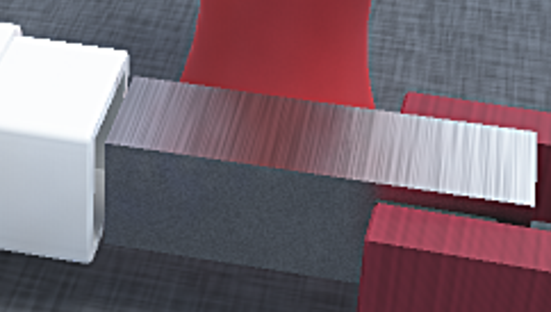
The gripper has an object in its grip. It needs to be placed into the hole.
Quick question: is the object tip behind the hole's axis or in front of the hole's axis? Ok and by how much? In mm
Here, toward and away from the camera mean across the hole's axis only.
Unclear from this view: somewhere between 7.0 mm in front and 3.0 mm behind. I'd look again from closer, or from another side.
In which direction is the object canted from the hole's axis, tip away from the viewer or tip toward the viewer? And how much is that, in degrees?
0 deg
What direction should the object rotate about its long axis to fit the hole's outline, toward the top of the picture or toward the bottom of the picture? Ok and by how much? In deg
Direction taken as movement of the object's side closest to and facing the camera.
0 deg
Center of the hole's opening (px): (109, 157)
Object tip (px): (119, 159)
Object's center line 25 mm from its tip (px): (250, 178)
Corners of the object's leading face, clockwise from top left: (133, 76), (131, 173), (104, 243), (105, 142)
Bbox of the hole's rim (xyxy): [93, 69, 125, 245]
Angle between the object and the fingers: 4 deg
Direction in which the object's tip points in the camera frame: [-0.98, -0.15, 0.15]
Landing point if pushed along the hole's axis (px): (109, 157)
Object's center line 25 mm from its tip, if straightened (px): (250, 179)
